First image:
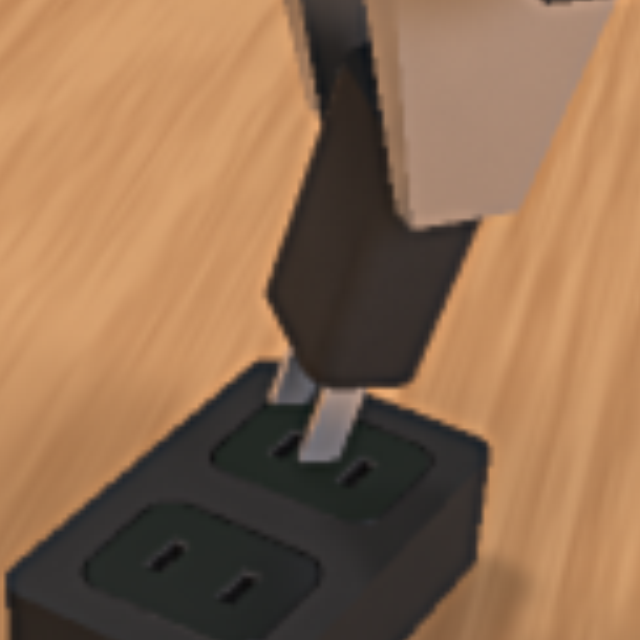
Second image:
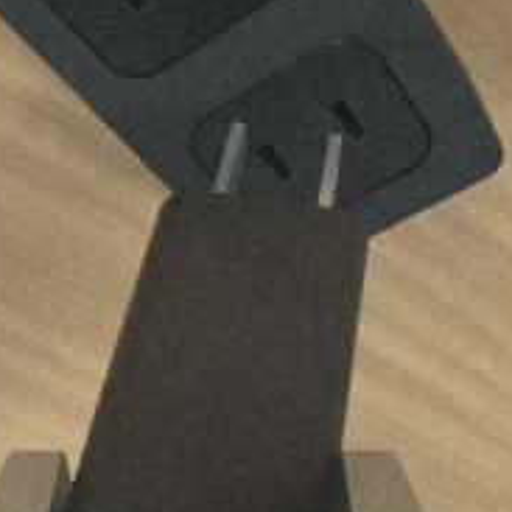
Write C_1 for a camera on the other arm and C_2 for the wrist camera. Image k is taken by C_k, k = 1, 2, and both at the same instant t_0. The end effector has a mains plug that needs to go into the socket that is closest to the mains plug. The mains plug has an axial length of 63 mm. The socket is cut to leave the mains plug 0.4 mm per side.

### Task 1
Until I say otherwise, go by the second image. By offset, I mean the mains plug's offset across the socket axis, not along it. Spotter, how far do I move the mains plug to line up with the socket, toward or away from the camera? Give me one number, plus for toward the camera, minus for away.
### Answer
-6.4 mm
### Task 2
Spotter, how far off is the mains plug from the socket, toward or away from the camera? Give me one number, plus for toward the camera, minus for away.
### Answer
+6.4 mm
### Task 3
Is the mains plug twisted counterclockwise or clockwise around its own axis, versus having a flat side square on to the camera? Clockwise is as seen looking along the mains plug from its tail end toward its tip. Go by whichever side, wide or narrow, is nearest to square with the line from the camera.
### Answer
counterclockwise
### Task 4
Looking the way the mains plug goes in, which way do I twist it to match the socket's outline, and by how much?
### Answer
Counterclockwise, 36.1°
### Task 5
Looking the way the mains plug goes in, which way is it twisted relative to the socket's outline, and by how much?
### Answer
Clockwise, 36.1°
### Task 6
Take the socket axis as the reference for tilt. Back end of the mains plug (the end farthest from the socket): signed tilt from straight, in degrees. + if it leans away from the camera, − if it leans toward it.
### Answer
7.9°
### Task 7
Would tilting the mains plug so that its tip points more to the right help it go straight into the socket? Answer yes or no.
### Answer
no
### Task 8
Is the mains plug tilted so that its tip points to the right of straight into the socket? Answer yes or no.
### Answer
yes
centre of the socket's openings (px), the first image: (322, 458)
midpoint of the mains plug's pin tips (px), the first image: (302, 430)
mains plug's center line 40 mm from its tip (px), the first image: (379, 228)
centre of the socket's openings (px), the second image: (311, 142)
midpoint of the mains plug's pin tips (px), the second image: (286, 143)
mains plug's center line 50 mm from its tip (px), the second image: (213, 474)
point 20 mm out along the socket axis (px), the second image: (323, 223)
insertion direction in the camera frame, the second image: [0.00, -0.77, 0.63]
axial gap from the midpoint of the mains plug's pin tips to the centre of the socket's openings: 9.9 mm
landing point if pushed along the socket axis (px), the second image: (283, 108)
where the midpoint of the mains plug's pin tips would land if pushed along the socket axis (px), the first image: (299, 480)
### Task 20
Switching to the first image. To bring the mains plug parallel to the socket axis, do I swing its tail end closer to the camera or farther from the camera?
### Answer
farther
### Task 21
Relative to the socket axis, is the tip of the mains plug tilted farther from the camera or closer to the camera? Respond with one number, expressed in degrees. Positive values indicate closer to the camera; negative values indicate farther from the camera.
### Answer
-5.8
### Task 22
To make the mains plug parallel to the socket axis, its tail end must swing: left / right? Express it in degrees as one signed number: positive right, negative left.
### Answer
-13.1
